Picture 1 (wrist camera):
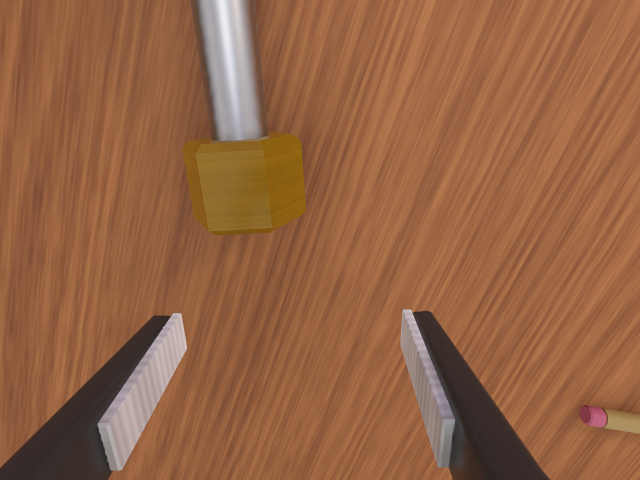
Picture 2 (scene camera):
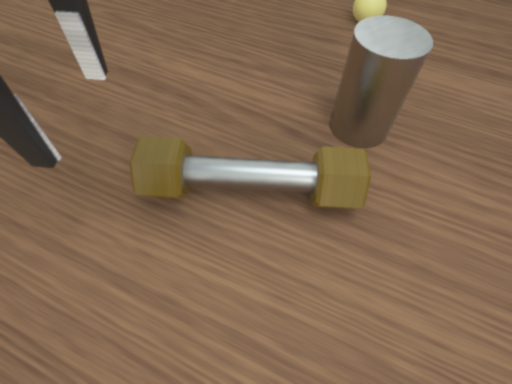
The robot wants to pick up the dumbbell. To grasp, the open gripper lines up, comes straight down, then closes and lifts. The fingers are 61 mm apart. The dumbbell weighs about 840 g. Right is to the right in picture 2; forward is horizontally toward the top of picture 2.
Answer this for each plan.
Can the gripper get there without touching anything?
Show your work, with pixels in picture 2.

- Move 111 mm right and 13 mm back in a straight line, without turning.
Path of the gripper's tip: (75, 114) to (275, 135)
Height above the table: 98 mm to 98 mm
Nothing is in the way.
Answer: Yes.
